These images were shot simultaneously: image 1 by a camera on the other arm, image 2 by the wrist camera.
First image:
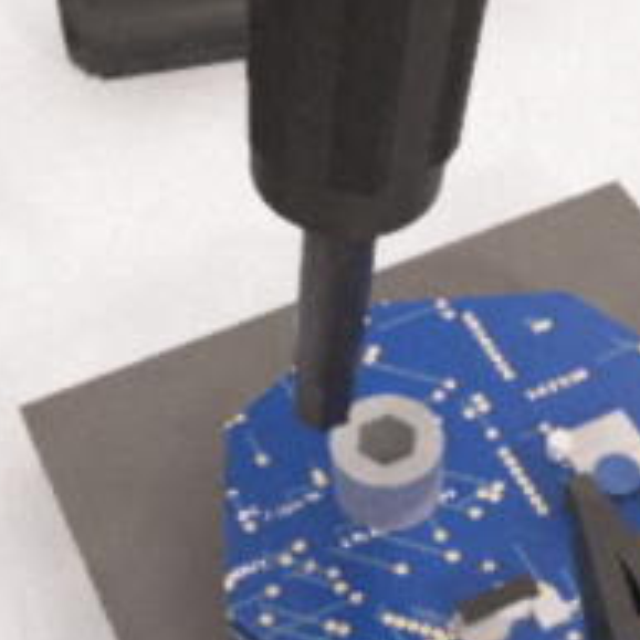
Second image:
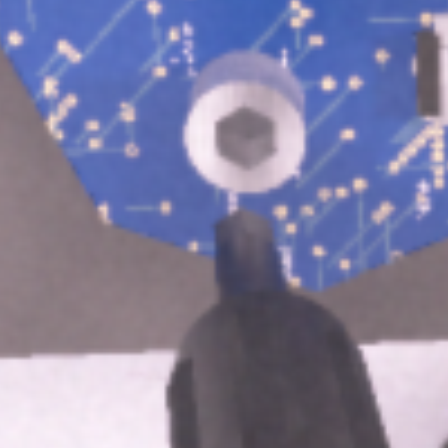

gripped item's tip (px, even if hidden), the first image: [322, 409]
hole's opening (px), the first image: [386, 439]
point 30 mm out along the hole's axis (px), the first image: [379, 282]
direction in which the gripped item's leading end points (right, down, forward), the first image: [-0.09, 0.52, 0.85]
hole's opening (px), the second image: [245, 138]
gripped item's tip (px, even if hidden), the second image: [243, 236]
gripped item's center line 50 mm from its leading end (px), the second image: [273, 411]
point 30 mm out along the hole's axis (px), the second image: [239, 245]
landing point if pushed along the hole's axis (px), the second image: [245, 199]
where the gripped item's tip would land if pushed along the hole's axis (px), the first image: [327, 459]
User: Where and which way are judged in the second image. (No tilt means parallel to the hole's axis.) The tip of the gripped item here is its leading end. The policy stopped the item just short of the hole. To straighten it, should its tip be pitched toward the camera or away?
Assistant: Its tip should be pitched toward the camera.
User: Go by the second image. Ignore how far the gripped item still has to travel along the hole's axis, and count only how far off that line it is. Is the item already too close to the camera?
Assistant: No
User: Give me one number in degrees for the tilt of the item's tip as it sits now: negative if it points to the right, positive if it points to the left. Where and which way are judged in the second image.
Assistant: +5°
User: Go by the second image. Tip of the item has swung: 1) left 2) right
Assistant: 1
